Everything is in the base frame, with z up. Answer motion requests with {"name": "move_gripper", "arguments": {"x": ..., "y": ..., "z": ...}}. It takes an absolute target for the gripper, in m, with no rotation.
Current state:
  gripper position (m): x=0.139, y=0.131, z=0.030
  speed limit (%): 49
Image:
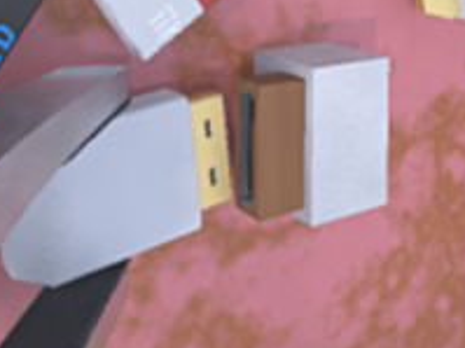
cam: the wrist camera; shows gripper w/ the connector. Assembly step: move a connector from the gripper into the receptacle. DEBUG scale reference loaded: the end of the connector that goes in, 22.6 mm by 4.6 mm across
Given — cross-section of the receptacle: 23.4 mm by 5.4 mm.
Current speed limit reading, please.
49%

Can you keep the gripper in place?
{"name": "move_gripper", "arguments": {"x": 0.139, "y": 0.131, "z": 0.030}}
